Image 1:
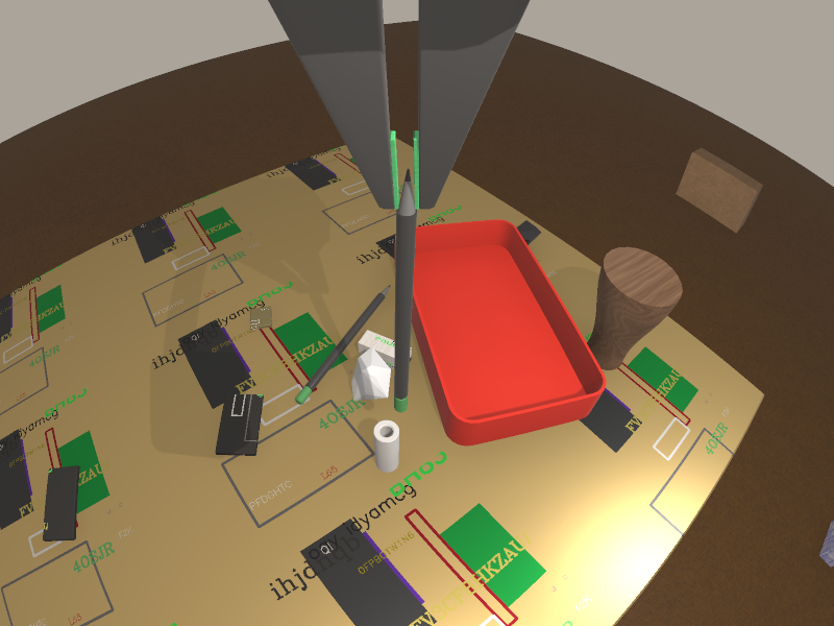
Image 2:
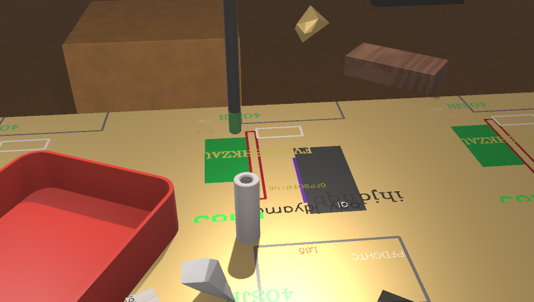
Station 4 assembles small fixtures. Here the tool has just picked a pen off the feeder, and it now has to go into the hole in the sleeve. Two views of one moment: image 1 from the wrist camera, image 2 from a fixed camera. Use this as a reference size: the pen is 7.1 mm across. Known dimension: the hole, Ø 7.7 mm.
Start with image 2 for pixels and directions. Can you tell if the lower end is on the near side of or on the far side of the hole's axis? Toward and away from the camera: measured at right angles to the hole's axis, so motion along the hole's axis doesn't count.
far side
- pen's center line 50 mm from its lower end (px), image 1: (402, 351)
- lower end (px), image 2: (235, 132)
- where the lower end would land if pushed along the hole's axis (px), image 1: (400, 433)
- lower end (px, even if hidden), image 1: (400, 407)
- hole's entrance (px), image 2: (246, 179)
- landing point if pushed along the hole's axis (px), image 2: (237, 173)
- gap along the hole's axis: 30 mm
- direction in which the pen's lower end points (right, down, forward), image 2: [0.00, 0.85, 0.53]
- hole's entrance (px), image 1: (386, 430)
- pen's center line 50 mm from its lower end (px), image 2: (231, 51)
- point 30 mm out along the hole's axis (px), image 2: (245, 136)
